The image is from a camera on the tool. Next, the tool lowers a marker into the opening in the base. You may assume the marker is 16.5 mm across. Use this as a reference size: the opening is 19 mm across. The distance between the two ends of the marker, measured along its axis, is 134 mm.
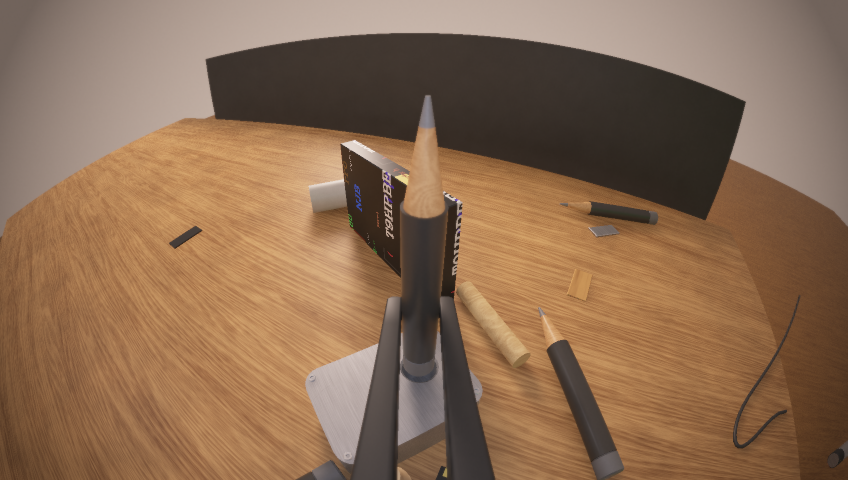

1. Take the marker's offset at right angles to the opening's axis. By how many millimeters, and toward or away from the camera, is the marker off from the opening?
1.3 mm toward the camera.
